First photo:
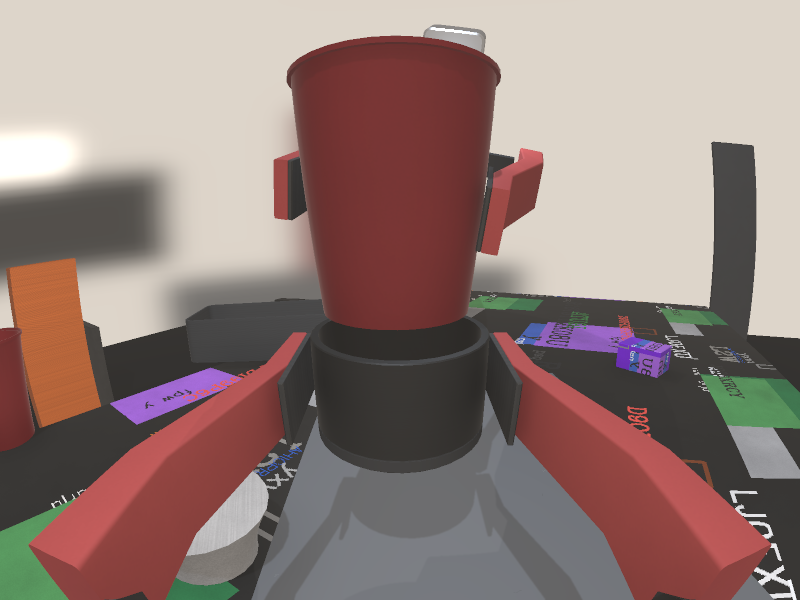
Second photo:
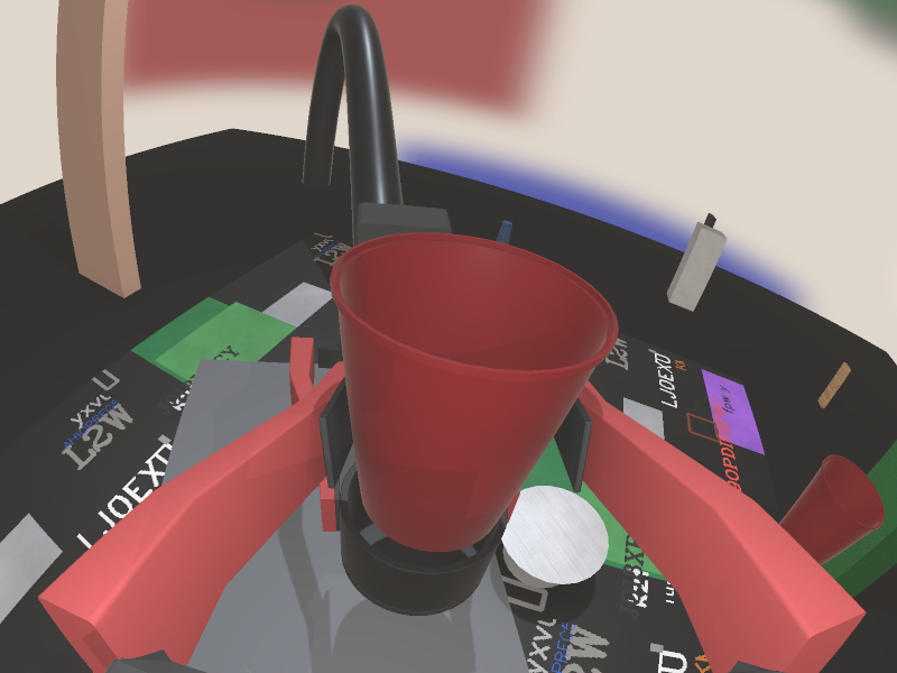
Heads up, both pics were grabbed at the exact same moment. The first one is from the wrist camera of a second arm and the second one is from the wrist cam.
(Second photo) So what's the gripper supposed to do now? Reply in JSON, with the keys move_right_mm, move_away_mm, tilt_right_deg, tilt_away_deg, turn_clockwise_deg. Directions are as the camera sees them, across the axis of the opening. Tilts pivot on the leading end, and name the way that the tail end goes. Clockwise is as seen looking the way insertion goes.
{"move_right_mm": -2.0, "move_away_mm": 1.6, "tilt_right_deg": 0, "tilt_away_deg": 0, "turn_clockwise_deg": 0}
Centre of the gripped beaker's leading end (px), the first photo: x=396, y=308
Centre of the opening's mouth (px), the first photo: x=399, y=329
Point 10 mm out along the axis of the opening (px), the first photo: x=399, y=303
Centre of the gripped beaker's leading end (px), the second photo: x=432, y=491
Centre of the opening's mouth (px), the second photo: x=425, y=499
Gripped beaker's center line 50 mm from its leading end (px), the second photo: x=455, y=391
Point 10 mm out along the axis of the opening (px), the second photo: x=428, y=483
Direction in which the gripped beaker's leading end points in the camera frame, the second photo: [-0.16, 0.84, 0.52]
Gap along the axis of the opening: 8 mm
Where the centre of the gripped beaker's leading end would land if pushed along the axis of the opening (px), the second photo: x=429, y=503
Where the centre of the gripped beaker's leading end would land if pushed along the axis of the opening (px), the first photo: x=396, y=327
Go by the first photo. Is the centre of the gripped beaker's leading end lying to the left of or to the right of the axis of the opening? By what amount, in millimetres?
Left, 1 mm
